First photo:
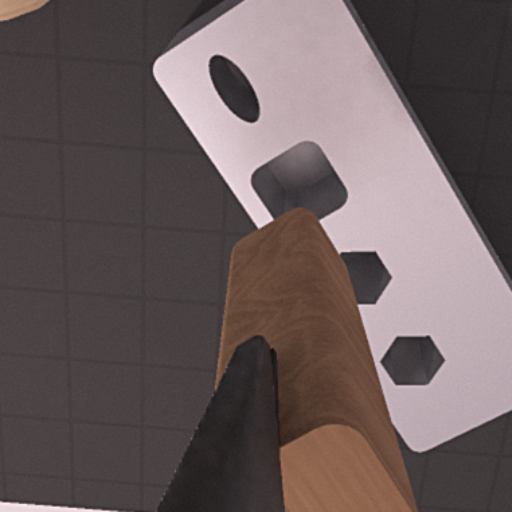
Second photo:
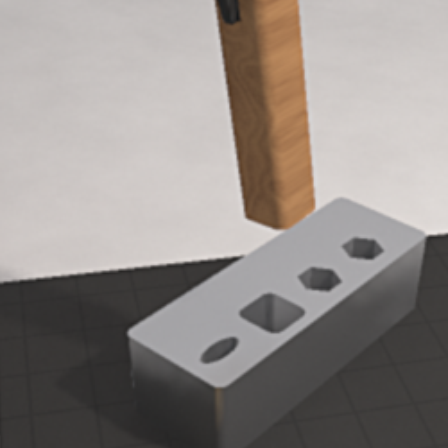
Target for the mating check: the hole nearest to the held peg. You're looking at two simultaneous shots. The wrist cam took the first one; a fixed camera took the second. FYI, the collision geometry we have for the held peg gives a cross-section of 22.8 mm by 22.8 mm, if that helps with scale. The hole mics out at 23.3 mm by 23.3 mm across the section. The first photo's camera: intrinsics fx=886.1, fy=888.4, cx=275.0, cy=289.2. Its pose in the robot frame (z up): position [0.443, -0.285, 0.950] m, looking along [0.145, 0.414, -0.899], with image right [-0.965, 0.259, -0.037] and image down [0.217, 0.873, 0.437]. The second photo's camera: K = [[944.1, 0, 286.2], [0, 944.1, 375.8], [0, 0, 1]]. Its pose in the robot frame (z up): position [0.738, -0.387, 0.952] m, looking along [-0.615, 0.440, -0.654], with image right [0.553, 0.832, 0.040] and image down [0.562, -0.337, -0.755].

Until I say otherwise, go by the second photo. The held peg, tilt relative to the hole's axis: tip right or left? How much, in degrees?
8 deg right
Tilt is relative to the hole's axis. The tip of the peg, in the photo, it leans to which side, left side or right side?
right
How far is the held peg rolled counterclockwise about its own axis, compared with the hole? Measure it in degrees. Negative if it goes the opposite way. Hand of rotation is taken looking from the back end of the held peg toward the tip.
-1
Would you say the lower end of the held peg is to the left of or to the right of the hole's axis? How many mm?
1.6 mm right
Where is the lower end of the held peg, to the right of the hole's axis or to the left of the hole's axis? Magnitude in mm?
1.6 mm right
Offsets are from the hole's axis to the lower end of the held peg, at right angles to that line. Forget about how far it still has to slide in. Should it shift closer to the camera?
No
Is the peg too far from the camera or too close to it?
Too close to the camera, by 1.1 mm.
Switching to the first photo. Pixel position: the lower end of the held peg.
(289, 264)
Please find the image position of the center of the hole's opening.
(299, 188)
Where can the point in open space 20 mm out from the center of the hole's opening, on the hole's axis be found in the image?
(298, 213)
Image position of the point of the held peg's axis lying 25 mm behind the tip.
(293, 299)
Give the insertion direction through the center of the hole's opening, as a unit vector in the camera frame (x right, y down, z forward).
[0.04, -0.44, 0.90]
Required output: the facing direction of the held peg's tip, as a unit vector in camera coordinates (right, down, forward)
[-0.01, -0.32, 0.95]
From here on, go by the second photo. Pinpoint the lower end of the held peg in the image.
(280, 211)
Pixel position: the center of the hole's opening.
(272, 312)
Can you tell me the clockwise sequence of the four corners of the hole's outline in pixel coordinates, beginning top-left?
(234, 314), (268, 290), (309, 311), (276, 336)
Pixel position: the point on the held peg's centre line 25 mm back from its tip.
(273, 154)
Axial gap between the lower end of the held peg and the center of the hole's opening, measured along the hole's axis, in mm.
51.2 mm
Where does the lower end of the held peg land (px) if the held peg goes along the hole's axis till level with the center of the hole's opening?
(275, 314)
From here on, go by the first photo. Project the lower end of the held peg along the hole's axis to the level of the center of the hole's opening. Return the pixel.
(293, 191)
